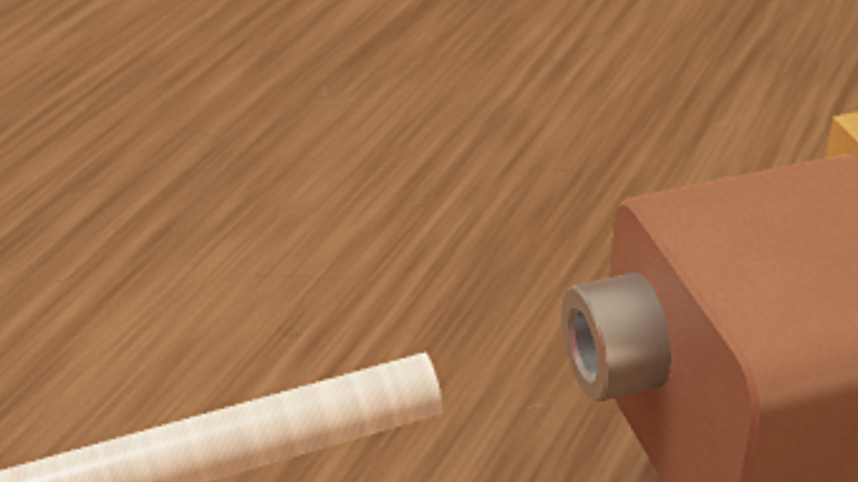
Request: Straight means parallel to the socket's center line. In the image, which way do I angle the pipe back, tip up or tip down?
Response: Tip down

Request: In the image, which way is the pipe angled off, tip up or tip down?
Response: Tip up

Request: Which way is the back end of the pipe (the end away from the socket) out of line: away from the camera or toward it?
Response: Away from the camera

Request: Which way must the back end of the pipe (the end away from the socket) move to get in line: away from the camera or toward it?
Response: Toward it
